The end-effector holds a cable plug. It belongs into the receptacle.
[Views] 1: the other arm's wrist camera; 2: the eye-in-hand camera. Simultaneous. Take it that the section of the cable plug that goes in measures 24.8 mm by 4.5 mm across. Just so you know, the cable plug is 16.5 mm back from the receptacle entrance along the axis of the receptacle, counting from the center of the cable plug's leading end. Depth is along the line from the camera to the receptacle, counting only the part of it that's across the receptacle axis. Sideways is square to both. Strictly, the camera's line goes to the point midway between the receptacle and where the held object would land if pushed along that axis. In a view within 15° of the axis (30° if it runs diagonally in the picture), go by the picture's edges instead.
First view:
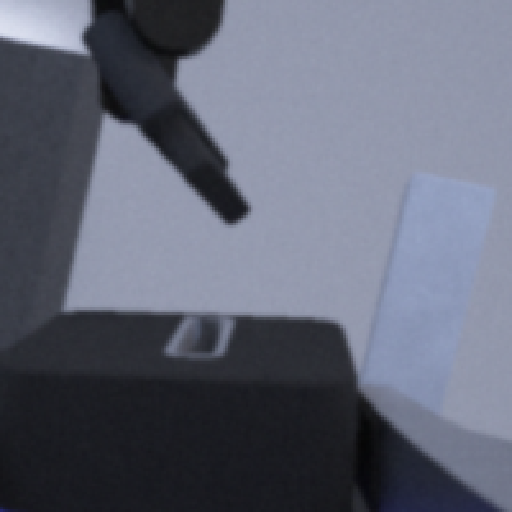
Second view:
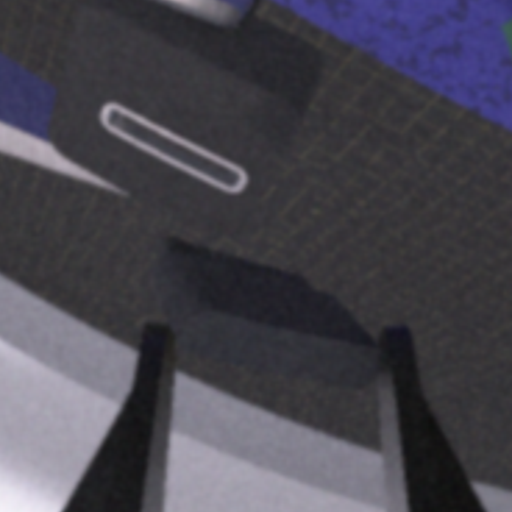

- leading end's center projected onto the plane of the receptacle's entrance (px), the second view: (265, 198)
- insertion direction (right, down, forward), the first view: [-0.02, 0.99, 0.11]

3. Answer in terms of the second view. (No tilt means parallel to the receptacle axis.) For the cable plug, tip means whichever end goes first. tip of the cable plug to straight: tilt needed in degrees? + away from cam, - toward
-38°
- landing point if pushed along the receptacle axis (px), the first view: (218, 312)

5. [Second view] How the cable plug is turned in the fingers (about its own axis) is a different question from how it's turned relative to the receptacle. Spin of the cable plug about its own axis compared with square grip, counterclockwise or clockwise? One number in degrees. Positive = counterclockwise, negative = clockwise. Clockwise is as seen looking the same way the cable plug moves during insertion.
-25
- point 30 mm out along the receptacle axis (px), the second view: (90, 274)
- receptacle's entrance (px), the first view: (202, 335)
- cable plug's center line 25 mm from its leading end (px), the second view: (284, 348)

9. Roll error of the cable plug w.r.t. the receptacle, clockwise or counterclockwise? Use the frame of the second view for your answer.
clockwise

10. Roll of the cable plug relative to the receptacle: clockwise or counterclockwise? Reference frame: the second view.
clockwise
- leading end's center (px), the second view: (232, 268)
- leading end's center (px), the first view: (221, 196)
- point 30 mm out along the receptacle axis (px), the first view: (207, 93)
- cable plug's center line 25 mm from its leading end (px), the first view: (134, 69)
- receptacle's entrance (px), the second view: (172, 148)

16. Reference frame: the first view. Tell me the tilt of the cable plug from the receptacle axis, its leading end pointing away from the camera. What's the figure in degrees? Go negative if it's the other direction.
-30

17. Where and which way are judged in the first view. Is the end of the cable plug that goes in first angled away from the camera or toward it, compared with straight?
toward

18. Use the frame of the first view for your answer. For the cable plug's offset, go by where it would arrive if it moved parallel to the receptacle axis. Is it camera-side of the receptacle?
No.
